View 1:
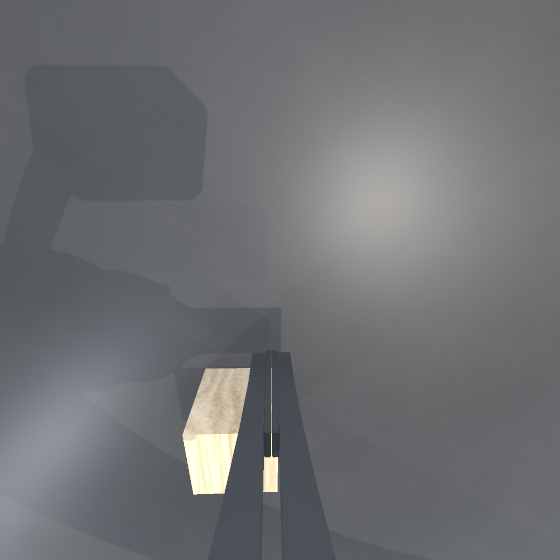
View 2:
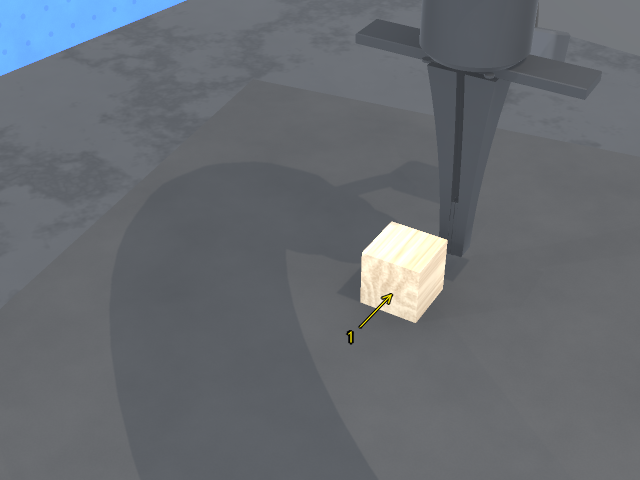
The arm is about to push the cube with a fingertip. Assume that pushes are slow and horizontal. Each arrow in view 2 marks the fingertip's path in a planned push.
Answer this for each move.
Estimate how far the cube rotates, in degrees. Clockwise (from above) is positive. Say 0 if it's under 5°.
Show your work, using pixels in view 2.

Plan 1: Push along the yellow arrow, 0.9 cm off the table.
Center of mass: (403, 271)
Path: (360, 327) to (391, 294)
The line of the push goes through the center of mass.
That leaves almost no lever to turn it.
Answer: 0
